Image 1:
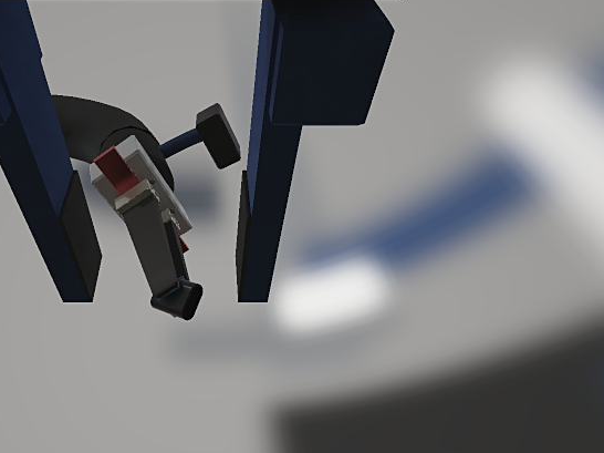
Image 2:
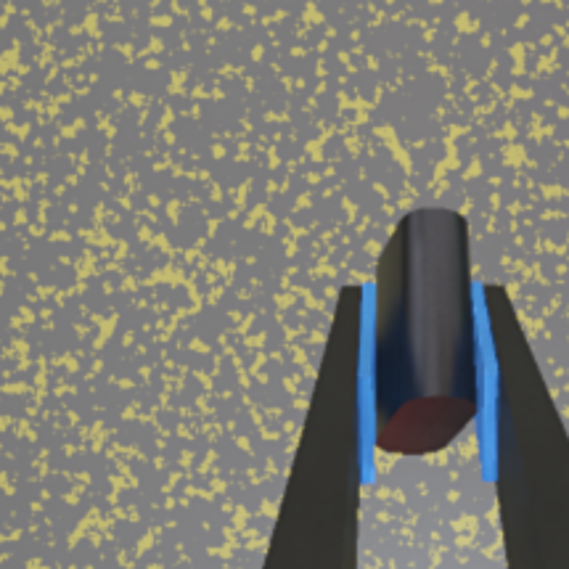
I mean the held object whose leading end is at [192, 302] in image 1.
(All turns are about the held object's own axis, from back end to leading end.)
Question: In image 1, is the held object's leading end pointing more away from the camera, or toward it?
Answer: Toward

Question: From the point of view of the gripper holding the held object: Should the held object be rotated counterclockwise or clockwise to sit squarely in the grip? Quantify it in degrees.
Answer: 17° counterclockwise

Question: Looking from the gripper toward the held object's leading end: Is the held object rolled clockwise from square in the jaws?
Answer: Yes
